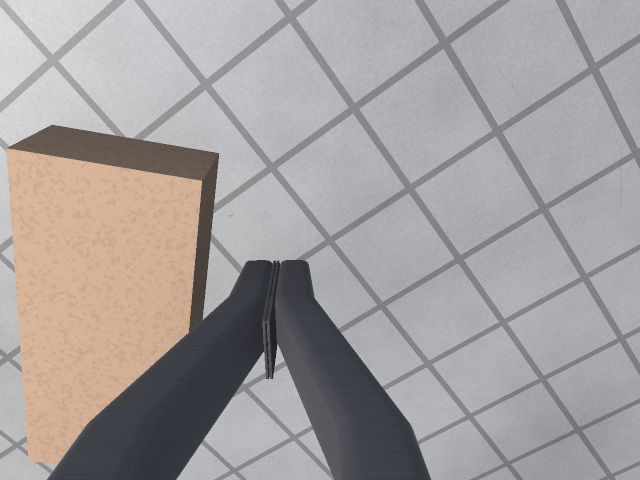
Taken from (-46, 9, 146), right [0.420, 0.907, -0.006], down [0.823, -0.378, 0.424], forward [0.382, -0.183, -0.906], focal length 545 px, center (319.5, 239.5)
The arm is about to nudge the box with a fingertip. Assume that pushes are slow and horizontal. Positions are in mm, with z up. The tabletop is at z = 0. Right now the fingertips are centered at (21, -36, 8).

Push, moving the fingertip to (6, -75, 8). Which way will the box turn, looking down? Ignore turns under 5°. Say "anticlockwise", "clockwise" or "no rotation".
anticlockwise
